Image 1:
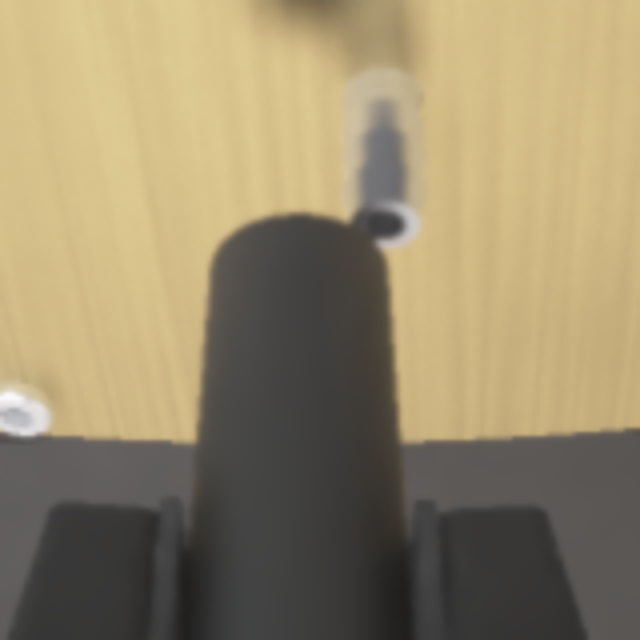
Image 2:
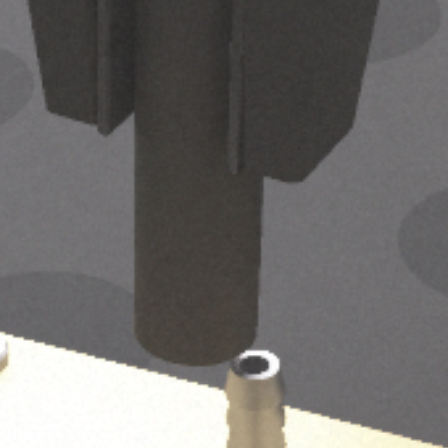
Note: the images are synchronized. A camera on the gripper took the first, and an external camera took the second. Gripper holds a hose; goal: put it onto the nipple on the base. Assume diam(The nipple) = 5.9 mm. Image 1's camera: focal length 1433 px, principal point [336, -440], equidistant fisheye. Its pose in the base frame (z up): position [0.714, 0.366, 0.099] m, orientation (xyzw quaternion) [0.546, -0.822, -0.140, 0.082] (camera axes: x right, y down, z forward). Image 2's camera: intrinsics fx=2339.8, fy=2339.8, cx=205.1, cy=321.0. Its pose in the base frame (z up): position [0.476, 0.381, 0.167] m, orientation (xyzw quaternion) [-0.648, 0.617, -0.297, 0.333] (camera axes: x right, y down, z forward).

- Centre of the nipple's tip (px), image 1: [384, 225]
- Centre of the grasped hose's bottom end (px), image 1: [299, 273]
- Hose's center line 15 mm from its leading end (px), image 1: [298, 449]
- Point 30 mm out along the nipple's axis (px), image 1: [388, 615]
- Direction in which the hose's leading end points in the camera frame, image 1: [-0.02, -0.28, 0.96]
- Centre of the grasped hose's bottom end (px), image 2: [195, 331]
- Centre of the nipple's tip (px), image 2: [254, 364]
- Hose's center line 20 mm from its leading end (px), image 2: [199, 150]
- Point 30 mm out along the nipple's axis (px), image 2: [250, 93]
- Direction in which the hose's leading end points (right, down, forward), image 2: [-0.02, 0.81, 0.59]
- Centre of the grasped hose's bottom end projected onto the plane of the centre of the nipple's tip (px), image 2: [196, 358]
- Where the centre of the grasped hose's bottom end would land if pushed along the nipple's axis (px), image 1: [301, 239]
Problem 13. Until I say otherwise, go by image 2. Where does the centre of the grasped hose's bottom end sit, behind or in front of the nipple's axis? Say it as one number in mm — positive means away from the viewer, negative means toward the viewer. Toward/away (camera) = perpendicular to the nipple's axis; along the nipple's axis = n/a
1.2
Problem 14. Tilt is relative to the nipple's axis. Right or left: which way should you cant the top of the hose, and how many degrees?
Left, 3 degrees
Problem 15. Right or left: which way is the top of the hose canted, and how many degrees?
Right, 3 degrees
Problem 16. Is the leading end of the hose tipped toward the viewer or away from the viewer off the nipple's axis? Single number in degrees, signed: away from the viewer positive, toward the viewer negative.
-1
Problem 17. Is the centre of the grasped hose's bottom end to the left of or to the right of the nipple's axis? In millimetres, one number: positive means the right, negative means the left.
-5.5
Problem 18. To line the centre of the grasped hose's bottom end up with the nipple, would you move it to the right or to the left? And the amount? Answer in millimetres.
Right, 5.5 mm
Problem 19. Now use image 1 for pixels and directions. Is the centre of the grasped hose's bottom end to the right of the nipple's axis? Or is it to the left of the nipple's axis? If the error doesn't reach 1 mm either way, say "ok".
Left
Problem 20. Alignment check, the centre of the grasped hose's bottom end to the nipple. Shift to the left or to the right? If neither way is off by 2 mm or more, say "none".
Right
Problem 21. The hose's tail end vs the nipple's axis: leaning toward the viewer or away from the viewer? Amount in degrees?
Toward, 2 deg
